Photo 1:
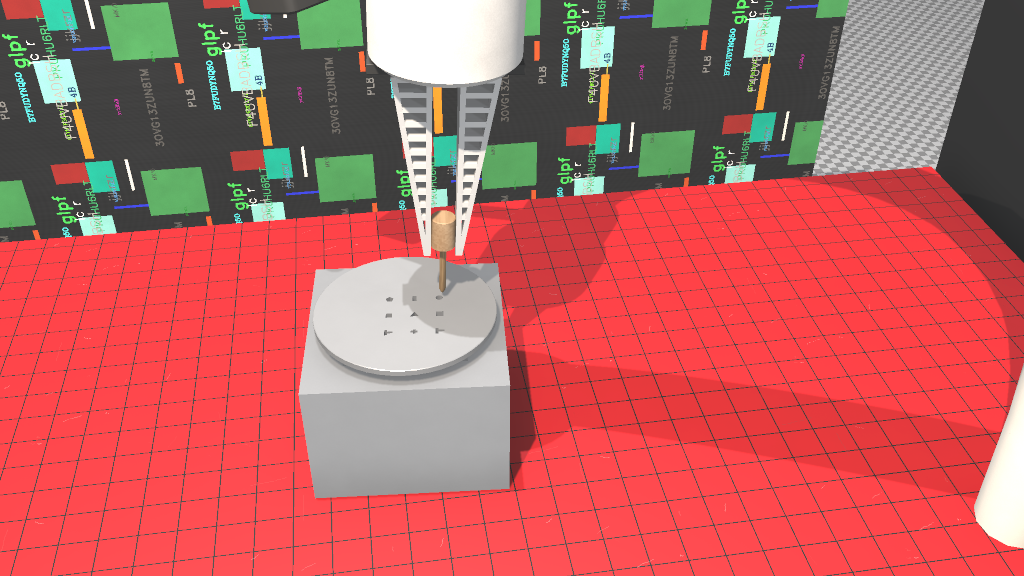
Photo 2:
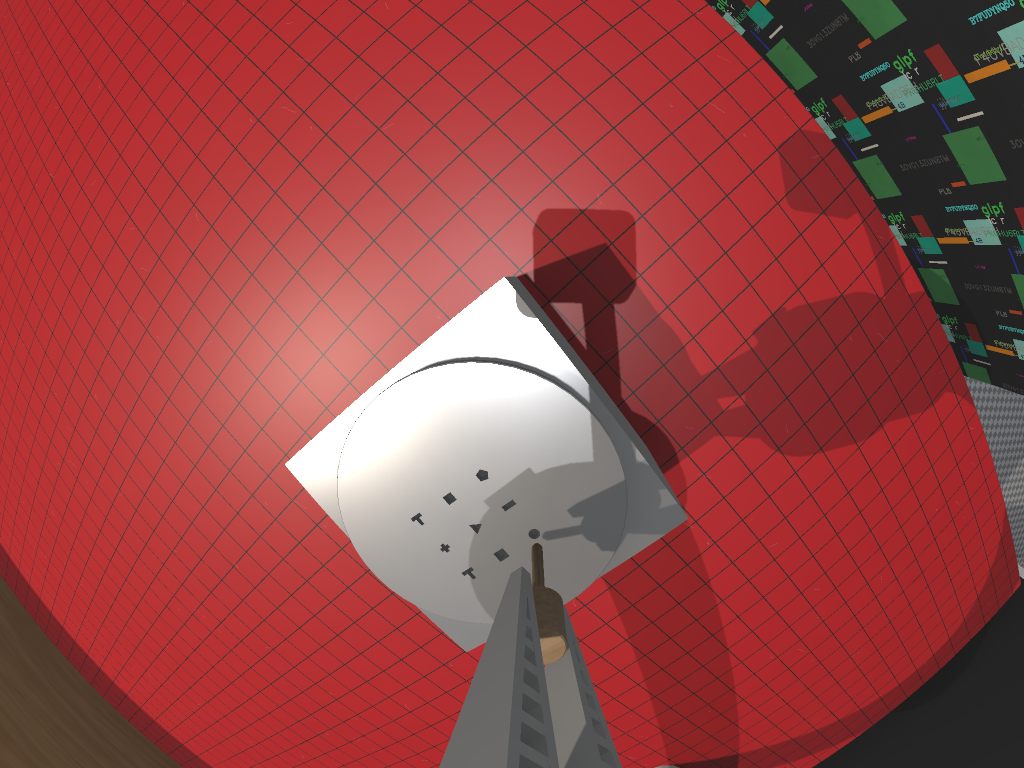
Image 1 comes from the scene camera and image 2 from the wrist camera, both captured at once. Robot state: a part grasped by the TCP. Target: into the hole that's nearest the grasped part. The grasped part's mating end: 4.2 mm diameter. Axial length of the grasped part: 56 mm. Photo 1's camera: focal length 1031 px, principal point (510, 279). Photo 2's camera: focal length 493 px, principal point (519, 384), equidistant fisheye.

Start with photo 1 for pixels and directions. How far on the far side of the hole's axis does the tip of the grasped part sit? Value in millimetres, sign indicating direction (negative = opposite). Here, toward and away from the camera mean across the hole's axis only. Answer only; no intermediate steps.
-0.3
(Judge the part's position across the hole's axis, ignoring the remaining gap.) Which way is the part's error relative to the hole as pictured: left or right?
Right
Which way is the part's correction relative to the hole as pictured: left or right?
Left
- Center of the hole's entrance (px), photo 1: (439, 297)
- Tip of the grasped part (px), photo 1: (442, 291)
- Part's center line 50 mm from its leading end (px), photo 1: (443, 225)
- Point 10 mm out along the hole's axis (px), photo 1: (438, 285)
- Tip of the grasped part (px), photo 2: (536, 544)
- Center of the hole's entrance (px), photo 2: (534, 533)
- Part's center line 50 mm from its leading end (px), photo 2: (540, 634)
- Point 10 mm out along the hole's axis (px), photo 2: (533, 547)
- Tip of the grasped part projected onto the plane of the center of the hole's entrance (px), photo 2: (537, 538)
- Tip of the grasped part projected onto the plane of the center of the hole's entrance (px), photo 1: (442, 297)
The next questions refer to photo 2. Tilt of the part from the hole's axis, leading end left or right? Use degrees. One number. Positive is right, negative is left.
-2
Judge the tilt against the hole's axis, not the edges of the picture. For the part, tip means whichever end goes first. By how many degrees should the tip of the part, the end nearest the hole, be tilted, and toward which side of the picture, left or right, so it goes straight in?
2° to the right
